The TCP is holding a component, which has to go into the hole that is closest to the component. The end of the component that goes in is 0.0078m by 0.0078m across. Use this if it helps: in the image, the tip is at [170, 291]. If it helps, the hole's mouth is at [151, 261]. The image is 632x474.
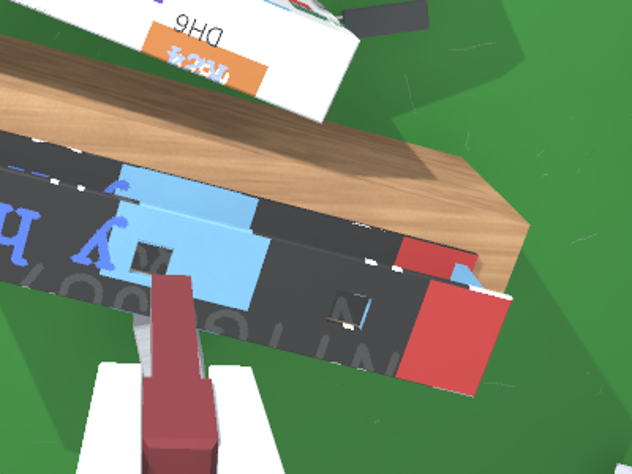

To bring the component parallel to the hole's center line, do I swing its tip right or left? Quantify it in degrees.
0.4° left

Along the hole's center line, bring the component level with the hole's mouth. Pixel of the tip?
[166, 229]

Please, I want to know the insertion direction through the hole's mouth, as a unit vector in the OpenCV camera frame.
[-0.02, -0.23, 0.97]

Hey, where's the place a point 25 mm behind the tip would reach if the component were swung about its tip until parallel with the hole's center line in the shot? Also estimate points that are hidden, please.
[174, 357]

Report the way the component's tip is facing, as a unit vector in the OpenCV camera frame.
[-0.01, -0.24, 0.97]

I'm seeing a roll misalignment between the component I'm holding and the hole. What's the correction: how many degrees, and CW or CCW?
13.4° CW

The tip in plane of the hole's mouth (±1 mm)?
no

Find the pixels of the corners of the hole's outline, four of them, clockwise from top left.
[138, 240], [174, 249], [164, 281], [129, 273]

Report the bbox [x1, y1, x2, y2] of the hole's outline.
[129, 240, 174, 281]

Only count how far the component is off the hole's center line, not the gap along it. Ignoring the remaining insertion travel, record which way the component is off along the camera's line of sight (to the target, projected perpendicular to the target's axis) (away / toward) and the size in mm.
Toward, 7.7 mm

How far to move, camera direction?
7.7 mm away from the camera.

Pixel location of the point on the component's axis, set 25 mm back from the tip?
[173, 359]

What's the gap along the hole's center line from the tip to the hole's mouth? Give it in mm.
31.4 mm

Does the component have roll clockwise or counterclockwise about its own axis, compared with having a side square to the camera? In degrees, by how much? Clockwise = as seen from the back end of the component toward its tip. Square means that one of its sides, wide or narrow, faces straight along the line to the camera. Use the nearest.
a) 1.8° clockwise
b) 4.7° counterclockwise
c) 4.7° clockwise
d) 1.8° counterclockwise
c

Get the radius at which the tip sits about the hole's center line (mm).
8.6
